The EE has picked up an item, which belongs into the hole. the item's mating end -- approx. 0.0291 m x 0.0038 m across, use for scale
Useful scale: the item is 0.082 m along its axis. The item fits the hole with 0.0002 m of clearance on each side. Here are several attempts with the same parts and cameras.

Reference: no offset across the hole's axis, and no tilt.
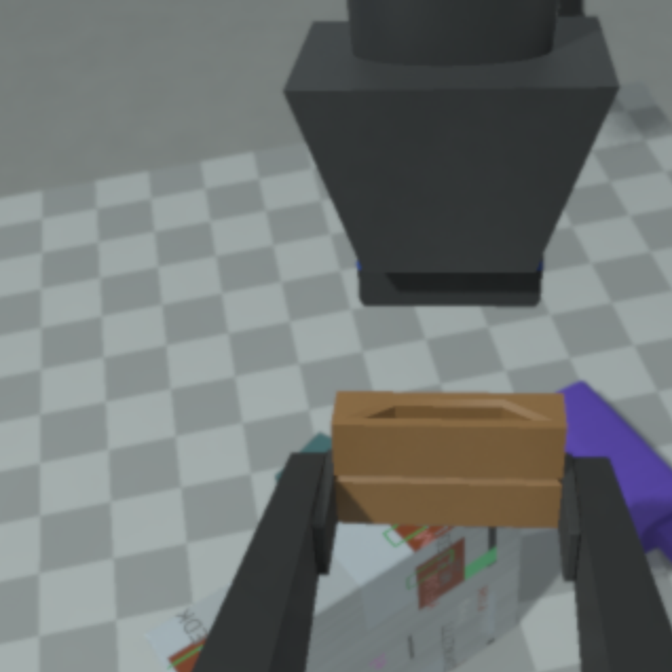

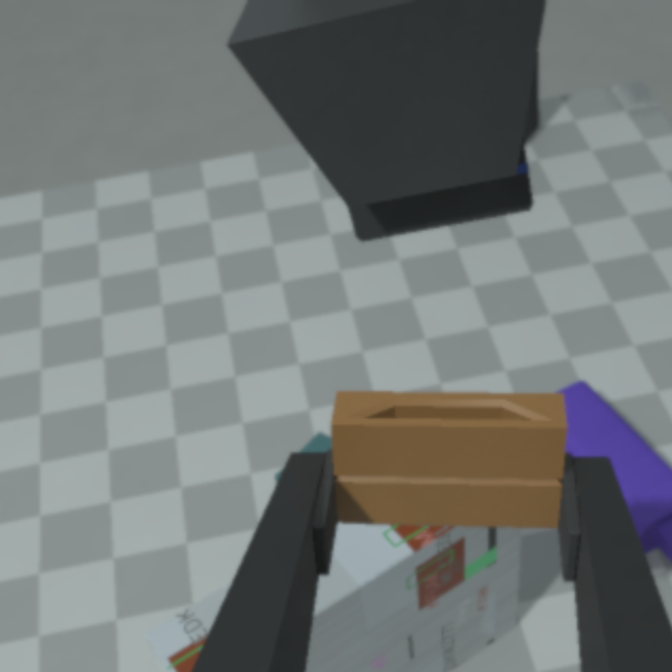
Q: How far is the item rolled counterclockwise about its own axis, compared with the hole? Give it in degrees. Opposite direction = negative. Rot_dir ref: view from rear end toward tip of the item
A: 0

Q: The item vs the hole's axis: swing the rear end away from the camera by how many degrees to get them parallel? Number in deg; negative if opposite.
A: +3

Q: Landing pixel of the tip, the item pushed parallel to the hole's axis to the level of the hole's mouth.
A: (443, 381)

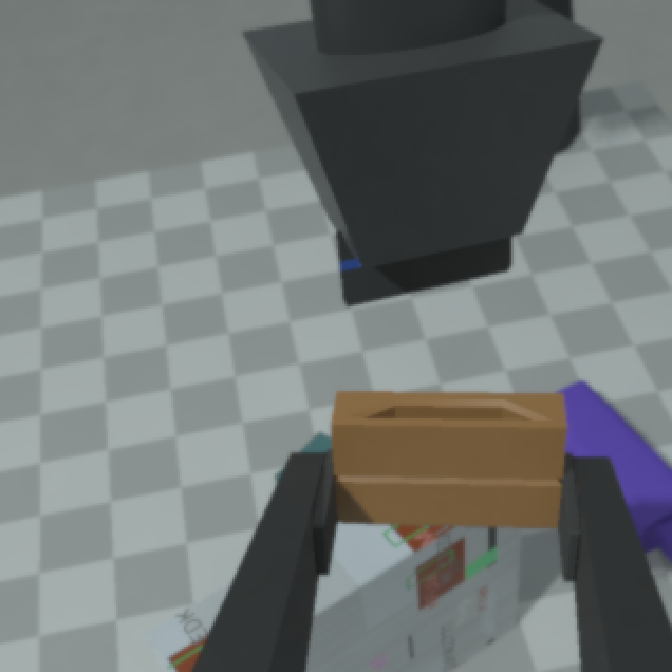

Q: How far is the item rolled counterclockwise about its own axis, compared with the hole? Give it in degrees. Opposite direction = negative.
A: +22

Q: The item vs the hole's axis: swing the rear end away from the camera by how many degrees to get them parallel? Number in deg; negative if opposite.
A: 0

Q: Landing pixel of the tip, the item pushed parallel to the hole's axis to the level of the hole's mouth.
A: (426, 398)

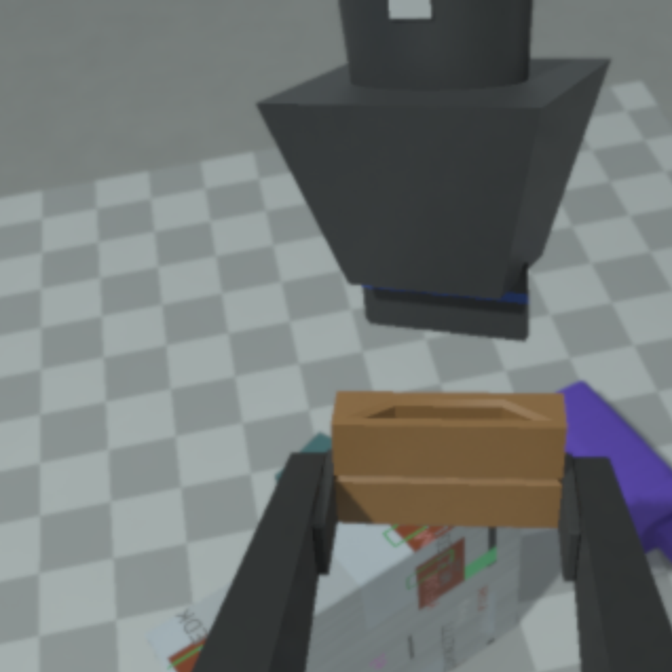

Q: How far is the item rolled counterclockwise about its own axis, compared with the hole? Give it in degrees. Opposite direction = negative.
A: -22

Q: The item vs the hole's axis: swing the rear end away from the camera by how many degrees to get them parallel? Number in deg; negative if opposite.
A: -7

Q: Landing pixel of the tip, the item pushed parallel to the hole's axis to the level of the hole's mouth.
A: (448, 408)

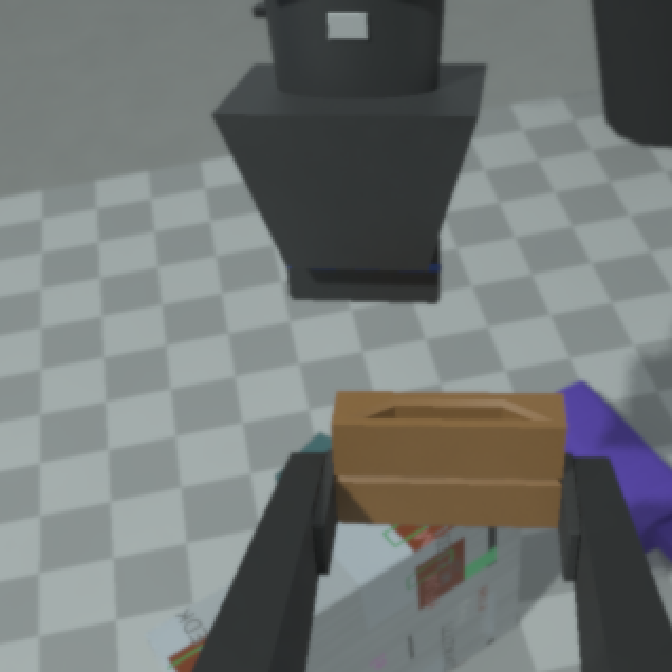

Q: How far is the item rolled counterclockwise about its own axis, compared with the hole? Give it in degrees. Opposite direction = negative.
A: -3

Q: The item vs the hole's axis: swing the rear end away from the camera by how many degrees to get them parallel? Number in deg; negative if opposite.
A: -3

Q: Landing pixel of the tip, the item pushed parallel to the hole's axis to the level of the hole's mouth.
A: (367, 330)

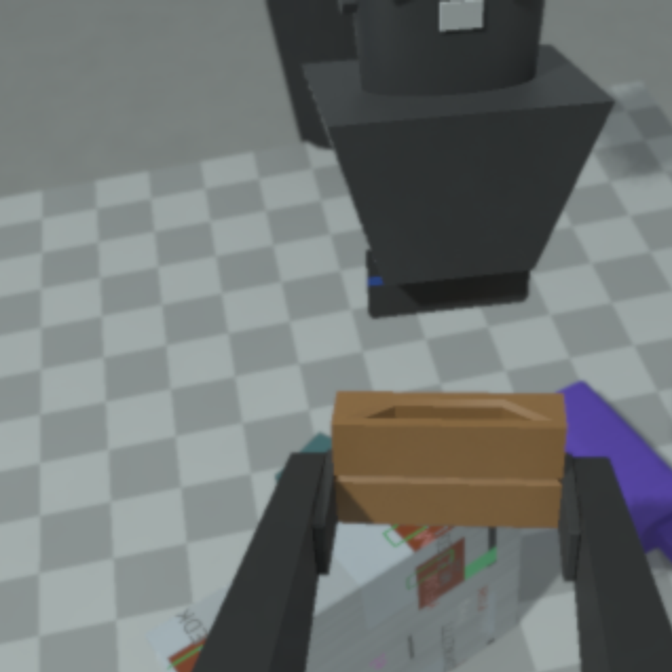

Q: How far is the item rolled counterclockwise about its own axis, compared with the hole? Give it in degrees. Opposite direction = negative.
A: +14

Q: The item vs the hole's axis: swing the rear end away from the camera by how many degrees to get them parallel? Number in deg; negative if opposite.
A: -1

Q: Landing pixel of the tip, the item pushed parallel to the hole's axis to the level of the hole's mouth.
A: (446, 363)

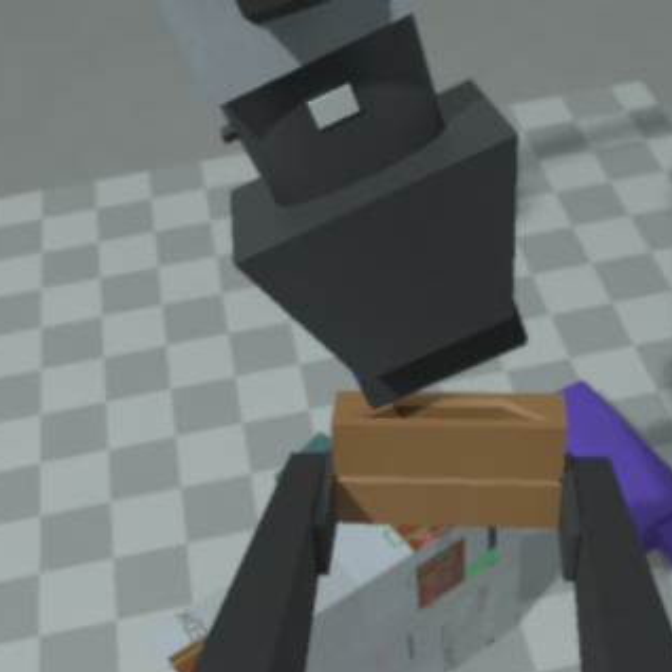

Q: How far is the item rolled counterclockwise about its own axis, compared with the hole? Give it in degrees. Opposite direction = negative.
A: +13

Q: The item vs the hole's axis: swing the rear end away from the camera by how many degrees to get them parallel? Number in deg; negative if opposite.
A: 0

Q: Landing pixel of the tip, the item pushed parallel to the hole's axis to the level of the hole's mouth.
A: (447, 408)

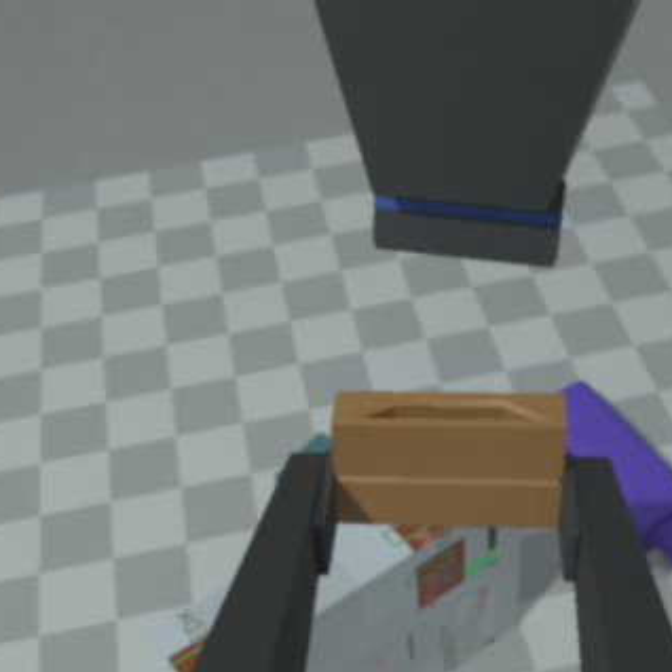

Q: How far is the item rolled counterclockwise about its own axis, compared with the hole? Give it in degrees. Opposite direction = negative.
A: -11

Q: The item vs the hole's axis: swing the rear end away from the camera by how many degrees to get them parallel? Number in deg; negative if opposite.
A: -12

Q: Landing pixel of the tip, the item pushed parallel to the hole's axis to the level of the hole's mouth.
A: (461, 409)
